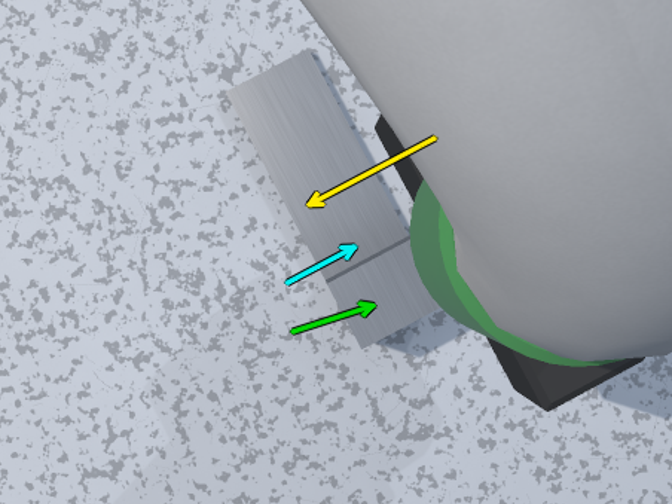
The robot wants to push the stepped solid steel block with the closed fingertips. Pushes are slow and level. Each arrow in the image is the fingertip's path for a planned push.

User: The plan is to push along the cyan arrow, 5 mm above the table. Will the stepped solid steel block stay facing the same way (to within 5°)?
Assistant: Yes
